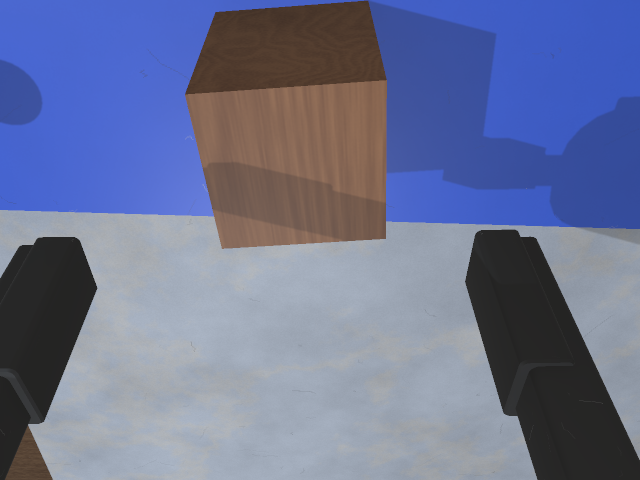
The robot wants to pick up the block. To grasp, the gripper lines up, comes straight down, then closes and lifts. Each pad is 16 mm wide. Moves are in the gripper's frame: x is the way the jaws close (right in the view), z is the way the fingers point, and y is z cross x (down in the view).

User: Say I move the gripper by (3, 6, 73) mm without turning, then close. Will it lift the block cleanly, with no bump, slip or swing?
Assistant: Yes

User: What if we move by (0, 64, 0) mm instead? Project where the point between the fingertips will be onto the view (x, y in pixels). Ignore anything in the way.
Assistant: (290, 405)
